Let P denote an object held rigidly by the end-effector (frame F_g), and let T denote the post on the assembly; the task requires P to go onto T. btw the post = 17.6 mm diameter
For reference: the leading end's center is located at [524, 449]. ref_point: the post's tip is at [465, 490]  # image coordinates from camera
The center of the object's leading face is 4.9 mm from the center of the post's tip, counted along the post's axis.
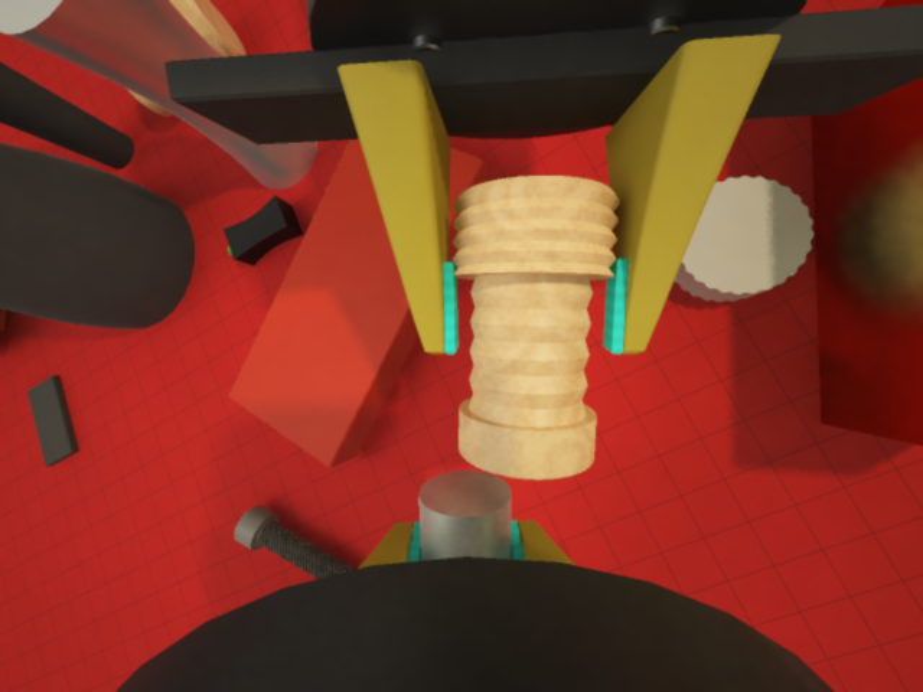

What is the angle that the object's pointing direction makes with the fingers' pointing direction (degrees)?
5
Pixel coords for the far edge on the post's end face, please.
[468, 470]
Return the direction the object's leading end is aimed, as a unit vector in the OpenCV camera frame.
[-0.01, 0.99, 0.12]
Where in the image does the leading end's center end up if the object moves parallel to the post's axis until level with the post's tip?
[524, 472]
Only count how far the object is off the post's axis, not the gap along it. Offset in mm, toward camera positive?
-8.4 mm
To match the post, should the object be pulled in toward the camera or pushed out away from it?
Pulled in
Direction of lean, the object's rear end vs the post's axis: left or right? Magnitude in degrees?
2 degrees right
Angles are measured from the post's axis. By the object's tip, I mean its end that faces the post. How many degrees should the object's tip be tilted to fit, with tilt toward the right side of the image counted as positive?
2°
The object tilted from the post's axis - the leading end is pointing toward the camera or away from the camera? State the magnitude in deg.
1 degree toward
